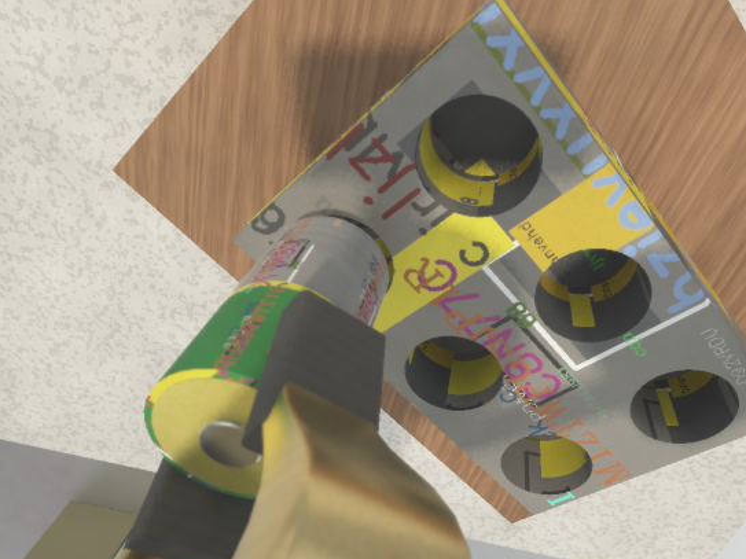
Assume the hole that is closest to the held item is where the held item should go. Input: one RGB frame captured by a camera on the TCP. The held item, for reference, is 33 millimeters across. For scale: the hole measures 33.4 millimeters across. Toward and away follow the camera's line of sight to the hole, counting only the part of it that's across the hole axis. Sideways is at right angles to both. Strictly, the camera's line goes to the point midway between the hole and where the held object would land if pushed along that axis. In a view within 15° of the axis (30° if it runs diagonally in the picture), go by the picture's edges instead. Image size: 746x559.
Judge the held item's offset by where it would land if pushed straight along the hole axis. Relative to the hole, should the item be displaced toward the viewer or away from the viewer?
Away from the viewer

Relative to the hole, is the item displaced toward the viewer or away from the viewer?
Toward the viewer
